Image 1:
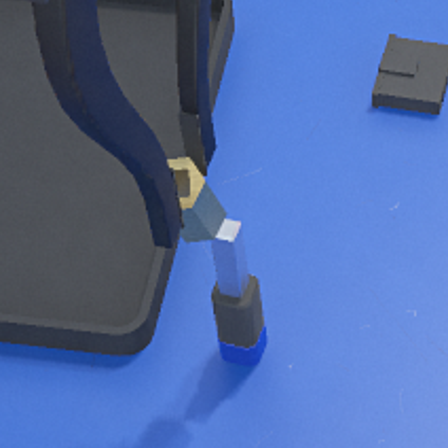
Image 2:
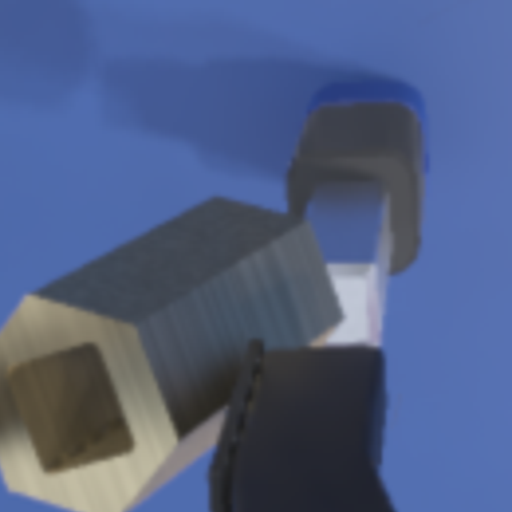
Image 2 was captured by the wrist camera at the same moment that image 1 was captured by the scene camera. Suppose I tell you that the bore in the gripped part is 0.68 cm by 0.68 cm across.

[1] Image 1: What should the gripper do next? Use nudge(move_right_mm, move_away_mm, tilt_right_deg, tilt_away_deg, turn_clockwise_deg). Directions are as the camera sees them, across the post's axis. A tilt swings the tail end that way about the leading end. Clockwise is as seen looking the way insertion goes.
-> nudge(5.9, 2.3, 10, 18, 19)
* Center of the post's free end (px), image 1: (225, 227)
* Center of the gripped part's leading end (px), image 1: (199, 217)
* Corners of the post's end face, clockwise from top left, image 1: (218, 216), (238, 221), (231, 237), (211, 233)
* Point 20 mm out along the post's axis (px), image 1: (217, 174)
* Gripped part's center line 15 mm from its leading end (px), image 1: (184, 197)
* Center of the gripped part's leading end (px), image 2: (253, 290)
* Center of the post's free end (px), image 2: (333, 310)
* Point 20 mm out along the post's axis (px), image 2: (312, 410)
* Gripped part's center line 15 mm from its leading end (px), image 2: (144, 360)
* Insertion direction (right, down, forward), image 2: [0.02, -0.16, 0.99]
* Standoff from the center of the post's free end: 8.1 mm
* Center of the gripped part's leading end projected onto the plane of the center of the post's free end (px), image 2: (265, 256)
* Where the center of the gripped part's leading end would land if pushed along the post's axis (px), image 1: (202, 238)
